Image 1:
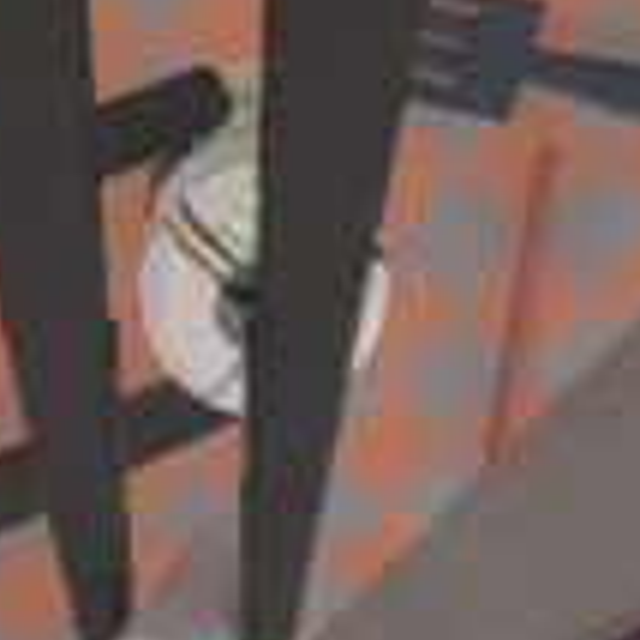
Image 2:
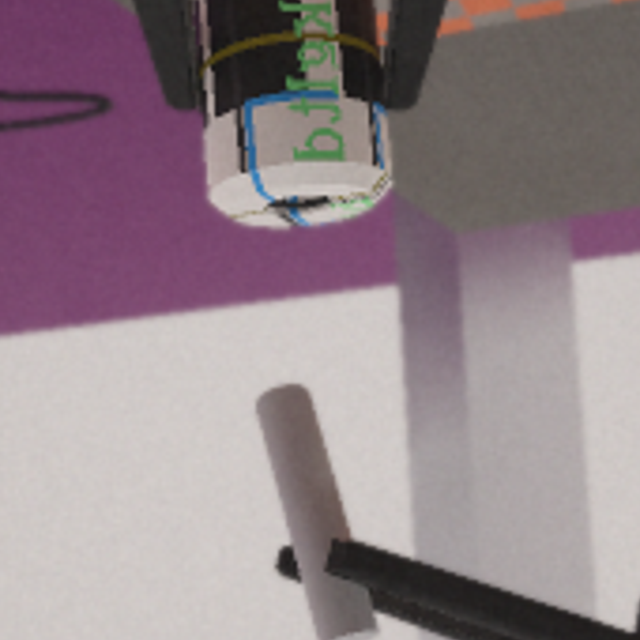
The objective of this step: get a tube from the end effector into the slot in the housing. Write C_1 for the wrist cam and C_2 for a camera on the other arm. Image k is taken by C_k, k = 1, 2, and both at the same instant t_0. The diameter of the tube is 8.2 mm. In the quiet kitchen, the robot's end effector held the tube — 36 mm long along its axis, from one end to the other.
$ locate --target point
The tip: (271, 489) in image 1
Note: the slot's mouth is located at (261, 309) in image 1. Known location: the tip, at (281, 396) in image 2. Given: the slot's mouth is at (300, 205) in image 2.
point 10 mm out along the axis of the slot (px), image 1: (263, 351)
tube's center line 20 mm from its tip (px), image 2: (317, 525)
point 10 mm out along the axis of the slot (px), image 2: (306, 272)
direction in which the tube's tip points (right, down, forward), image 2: [-0.25, -0.89, 0.38]
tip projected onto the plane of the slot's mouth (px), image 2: (264, 204)
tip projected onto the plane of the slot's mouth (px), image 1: (264, 361)

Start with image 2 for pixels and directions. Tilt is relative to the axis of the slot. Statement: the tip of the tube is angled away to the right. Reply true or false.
false

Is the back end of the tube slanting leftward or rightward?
It slants rightward.

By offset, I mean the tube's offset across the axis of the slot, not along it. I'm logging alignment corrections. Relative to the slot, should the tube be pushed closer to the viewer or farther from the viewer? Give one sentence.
It should be pushed farther from the viewer.

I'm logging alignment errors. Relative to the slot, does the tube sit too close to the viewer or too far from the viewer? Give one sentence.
It sits too close to the viewer.

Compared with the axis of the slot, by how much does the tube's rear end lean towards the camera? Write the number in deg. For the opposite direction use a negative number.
17

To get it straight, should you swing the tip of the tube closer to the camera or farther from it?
closer

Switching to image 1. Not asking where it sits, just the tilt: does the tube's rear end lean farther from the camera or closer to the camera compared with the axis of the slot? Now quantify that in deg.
2° closer

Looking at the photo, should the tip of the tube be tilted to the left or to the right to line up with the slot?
To the left.

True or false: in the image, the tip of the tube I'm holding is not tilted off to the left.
True

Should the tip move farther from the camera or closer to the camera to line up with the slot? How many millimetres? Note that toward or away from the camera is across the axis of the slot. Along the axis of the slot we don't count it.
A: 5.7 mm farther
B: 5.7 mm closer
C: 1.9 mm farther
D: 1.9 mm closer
B

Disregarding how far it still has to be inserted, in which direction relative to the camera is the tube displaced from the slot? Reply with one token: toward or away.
away
